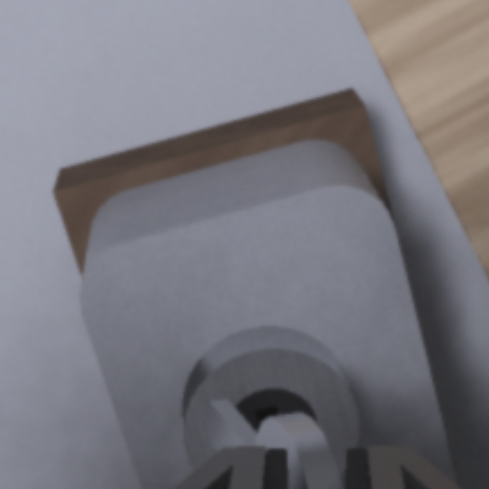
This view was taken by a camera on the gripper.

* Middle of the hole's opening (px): [272, 430]
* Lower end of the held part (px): [213, 416]
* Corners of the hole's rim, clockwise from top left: [254, 411], [276, 405], [289, 450], [268, 456]
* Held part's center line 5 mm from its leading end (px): [224, 429]
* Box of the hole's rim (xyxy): [254, 405, 289, 456]
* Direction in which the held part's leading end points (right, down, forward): [-0.32, -0.21, 0.92]
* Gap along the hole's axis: 9.0 mm
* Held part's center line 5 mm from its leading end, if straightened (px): [214, 434]
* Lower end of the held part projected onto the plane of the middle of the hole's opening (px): [210, 386]
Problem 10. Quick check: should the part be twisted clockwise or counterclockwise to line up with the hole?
counterclockwise
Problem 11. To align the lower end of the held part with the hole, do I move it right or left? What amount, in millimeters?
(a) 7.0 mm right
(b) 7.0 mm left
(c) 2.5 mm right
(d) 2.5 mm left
a
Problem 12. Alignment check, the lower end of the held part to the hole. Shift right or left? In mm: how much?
Right, 7.0 mm
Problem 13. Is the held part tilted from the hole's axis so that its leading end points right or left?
Left
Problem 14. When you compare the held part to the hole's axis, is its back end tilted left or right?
Right
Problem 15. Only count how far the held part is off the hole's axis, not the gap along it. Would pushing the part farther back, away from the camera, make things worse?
No
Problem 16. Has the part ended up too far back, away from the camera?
No
